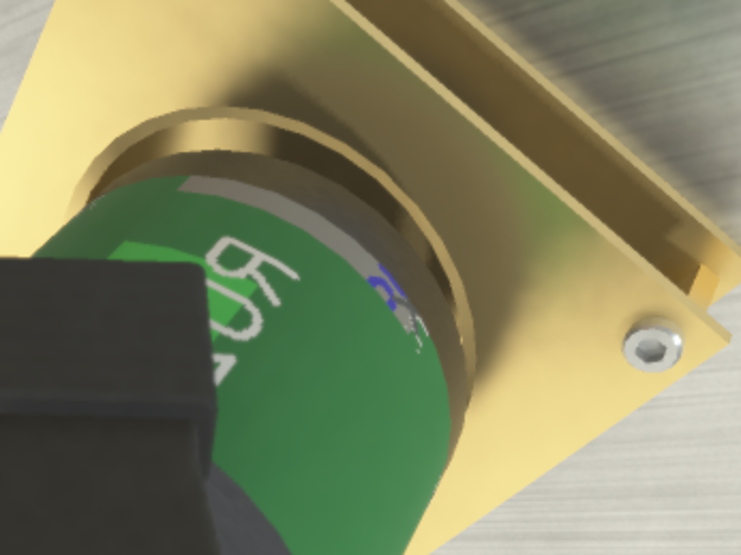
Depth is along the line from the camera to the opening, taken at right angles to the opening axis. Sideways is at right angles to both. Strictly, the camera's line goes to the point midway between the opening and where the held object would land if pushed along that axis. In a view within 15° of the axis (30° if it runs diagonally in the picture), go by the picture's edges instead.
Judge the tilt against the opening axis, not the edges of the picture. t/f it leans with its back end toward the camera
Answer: true

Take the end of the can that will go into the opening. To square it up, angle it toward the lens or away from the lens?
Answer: Toward the lens

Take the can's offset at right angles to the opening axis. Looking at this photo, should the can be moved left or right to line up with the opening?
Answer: It should be moved left.

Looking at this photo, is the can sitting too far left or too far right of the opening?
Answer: It's sitting too far right.

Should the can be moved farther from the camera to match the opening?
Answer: Yes

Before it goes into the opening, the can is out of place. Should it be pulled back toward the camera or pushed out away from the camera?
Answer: Pushed out
